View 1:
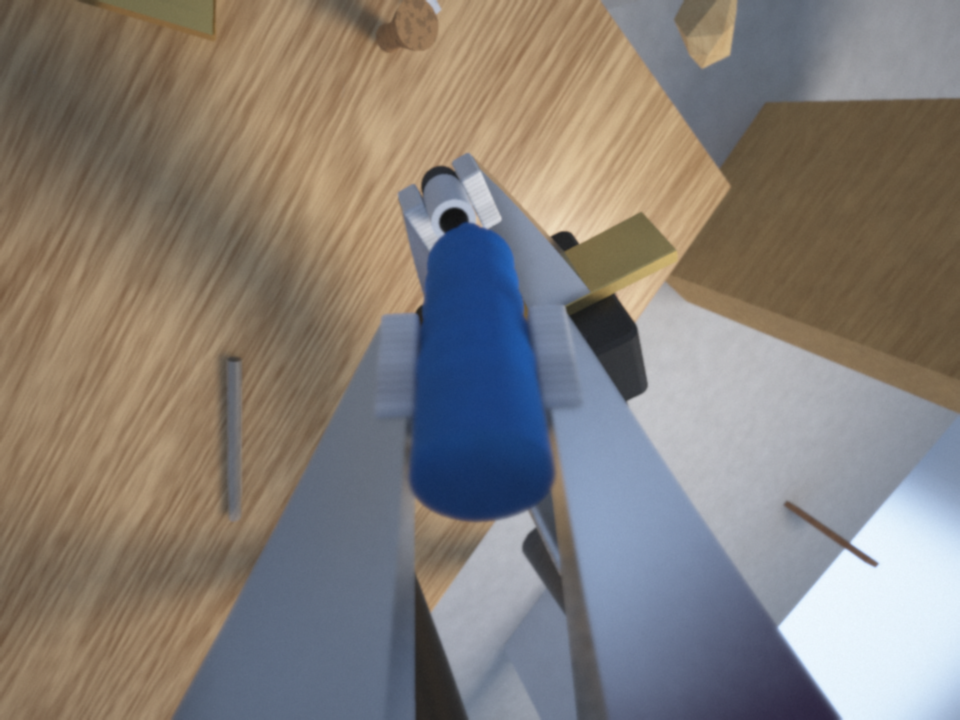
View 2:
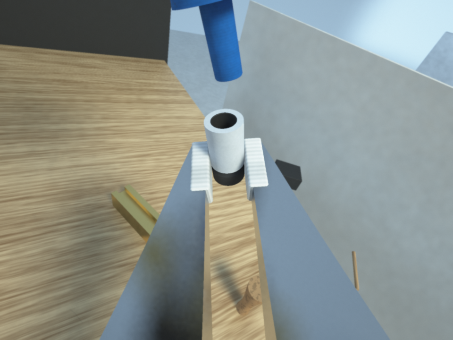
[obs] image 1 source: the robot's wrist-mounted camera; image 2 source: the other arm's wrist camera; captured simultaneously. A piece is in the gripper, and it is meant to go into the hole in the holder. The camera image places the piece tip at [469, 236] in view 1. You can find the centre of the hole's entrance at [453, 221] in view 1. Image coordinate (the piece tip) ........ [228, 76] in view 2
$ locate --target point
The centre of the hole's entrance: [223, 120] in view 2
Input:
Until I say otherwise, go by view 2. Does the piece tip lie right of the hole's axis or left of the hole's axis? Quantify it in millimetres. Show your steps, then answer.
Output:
Tip at [228, 76], hole at [223, 120]
Gap along the axis ≈ 11.4 mm
Pushed straight in, it lands at [231, 117]
Its miss has a component of 8.1 px right
Scale that way ≈ 3.7 px/mm
Offset = 8.1 / 3.7 = 2.2 mm
=> 2.2 mm right
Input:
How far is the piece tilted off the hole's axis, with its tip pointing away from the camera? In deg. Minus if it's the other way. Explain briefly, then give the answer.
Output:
If it were straight, the piece would be seen about 64° from end-on
It's seen about 72° from end-on
Its rear end leans 72 - 64 = 8° away from the camera, so its tip points towards the camera
=> -8
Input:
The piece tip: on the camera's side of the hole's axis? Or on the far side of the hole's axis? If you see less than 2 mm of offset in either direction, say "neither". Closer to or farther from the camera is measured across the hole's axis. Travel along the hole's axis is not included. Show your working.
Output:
View 2: tip at [228, 76], hole at [223, 120]
View 1: tip at [469, 236], hole at [453, 221]
Let g be the gap along the axis, d the offset away from view 2's camera, and s the offset to the right in view 2
s ≈ 2.2 mm
In view 2 it looks 9.8 mm out along the axis: 0.81 g + 0.58 d - 0.01 s = 9.8
In view 1 it looks 3.9 mm out along the axis: 0.45 g - 0.88 d - 0.12 s = 3.9
Solving: g = 11.4 mm, d = 1.1 mm
=> neither
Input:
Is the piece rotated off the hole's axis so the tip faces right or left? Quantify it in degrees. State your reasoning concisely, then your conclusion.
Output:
Tip at [228, 76]
10 mm back along its center line: [219, 27]
If it were straight, that would be at [225, 27]
The difference has a component of 5.9 px left
At about 4.95 px/mm, that's 5.9 / 4.95 = 1.2 mm
Its rear end leans asin(1.2 / 10) = 7° that way, so its tip points right
=> 7 degrees right
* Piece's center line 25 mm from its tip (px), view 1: [472, 294]
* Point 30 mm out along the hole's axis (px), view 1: [479, 291]
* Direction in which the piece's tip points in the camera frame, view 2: [0.19, 0.74, 0.65]
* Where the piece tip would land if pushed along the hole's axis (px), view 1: [460, 213]
